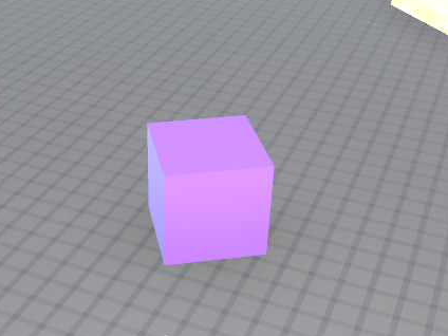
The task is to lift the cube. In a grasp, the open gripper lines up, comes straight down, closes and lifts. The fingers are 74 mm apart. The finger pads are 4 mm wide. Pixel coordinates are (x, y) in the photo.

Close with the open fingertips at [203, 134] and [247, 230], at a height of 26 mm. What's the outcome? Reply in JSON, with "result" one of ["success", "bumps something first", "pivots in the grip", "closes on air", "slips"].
{"result": "success"}
